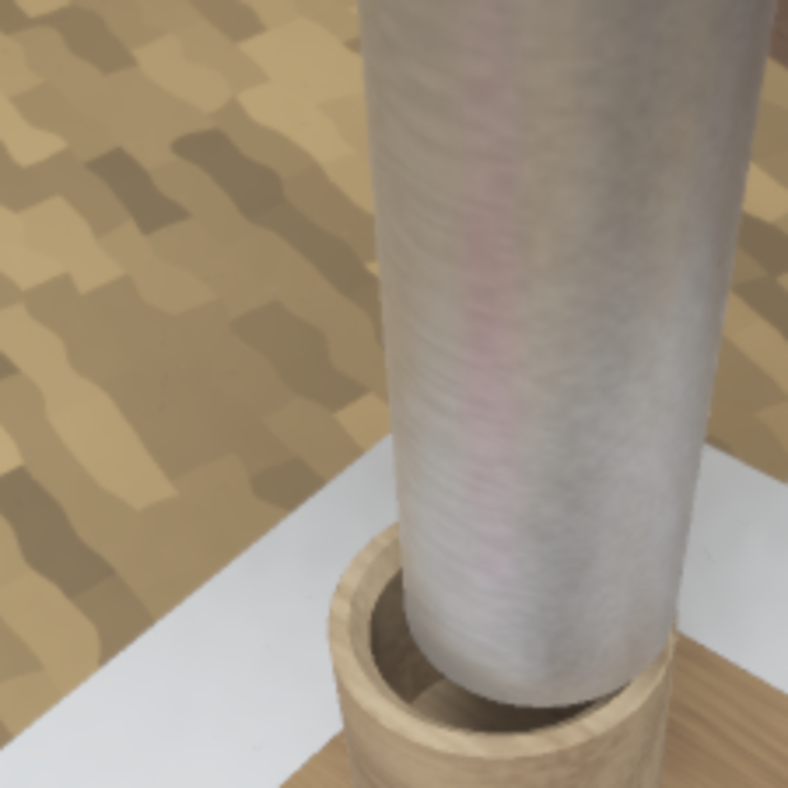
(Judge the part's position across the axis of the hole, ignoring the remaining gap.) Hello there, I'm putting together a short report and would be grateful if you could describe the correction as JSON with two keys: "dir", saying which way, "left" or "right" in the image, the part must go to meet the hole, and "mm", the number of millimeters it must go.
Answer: {"dir": "left", "mm": 4.1}
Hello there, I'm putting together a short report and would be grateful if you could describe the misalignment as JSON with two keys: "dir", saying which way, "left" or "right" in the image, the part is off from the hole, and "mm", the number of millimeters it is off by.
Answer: {"dir": "right", "mm": 4.1}
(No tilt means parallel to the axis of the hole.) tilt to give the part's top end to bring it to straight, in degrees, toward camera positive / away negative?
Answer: -3°
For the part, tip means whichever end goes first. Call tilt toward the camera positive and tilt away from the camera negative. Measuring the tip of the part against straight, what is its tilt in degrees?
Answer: -3°
